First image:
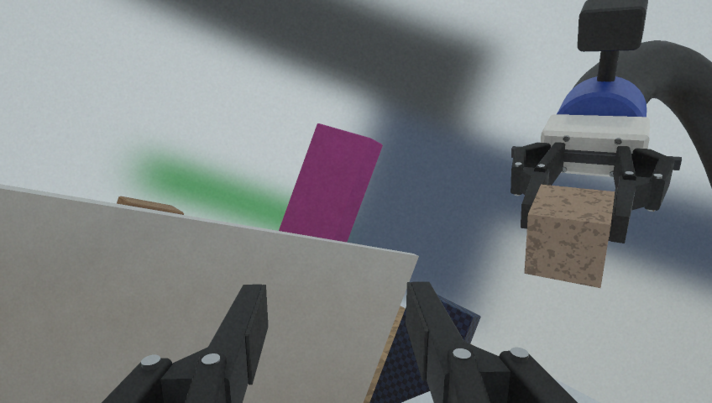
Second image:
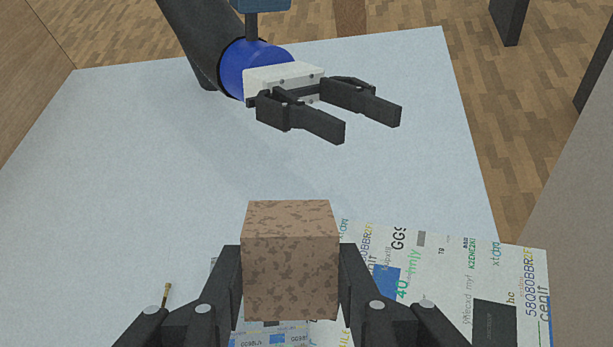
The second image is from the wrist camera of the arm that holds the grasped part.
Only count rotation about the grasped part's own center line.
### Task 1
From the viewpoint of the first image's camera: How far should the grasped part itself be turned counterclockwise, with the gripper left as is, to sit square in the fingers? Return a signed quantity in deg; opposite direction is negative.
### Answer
0
